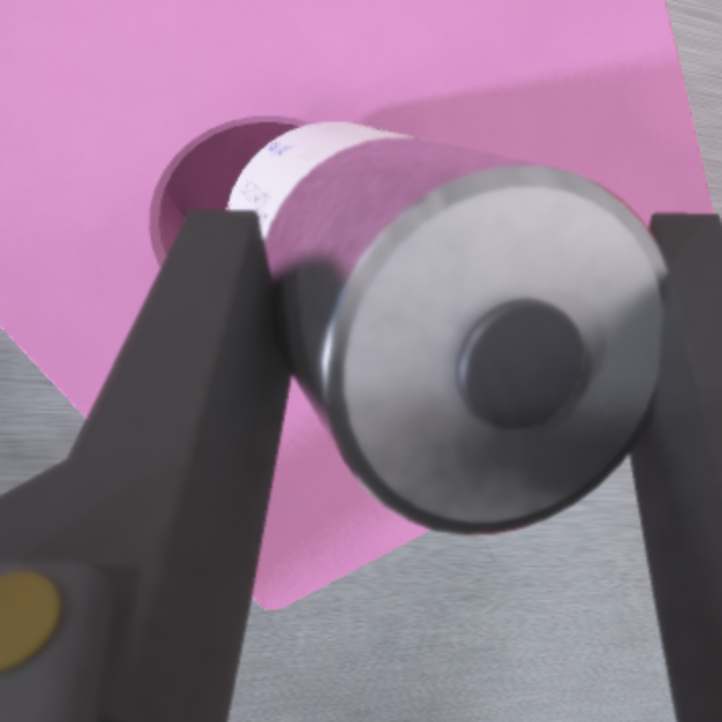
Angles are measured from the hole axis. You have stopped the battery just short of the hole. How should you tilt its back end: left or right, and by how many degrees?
Left, 8°
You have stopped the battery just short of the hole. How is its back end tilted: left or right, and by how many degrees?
Right, 8°
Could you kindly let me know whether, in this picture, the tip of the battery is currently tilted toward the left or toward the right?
The tip is tilted toward the left.
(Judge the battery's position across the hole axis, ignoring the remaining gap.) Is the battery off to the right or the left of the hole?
It's off to the right.
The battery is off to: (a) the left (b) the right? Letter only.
b
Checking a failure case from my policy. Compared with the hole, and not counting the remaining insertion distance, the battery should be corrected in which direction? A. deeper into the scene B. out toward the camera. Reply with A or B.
A
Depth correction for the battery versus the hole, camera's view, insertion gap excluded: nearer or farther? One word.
farther
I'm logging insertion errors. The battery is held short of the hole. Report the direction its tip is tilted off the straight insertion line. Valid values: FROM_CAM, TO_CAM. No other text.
FROM_CAM
